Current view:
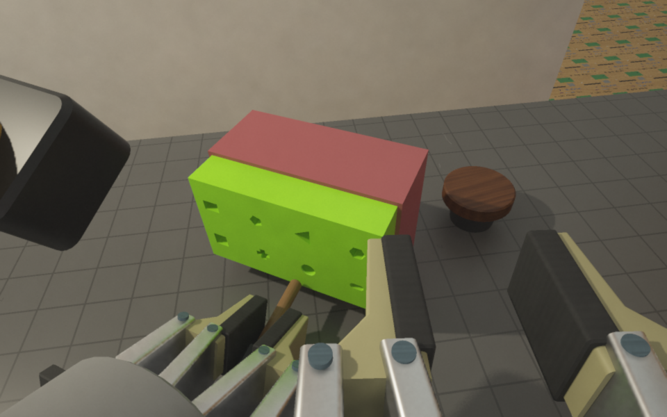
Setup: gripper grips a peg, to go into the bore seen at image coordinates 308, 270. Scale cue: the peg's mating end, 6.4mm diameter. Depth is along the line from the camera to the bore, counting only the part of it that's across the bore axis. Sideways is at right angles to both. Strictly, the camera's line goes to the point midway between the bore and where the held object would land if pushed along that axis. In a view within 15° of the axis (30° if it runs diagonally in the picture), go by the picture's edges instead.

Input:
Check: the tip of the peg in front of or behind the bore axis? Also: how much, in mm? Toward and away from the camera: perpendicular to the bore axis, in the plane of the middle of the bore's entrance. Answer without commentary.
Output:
13 mm behind
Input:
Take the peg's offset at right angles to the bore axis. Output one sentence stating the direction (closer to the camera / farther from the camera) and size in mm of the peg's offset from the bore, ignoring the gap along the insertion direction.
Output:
The peg is 13 mm farther from the camera.
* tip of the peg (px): (296, 282)
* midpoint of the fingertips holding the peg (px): (276, 322)
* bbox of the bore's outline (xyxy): [301, 265, 314, 274]
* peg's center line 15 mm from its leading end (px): (284, 305)
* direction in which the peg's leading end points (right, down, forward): [0.36, -0.65, 0.67]
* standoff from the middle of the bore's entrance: 2 mm
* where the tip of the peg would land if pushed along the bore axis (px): (298, 279)
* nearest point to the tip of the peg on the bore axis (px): (306, 272)
